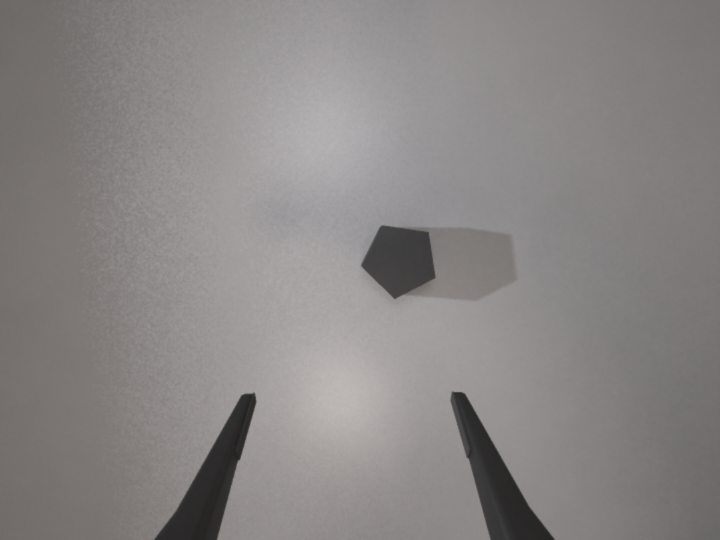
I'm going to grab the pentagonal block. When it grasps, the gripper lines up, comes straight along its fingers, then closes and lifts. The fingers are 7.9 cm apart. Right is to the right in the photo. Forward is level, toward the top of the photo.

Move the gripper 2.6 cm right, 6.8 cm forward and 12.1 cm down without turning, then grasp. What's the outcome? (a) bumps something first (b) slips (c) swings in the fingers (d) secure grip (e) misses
d
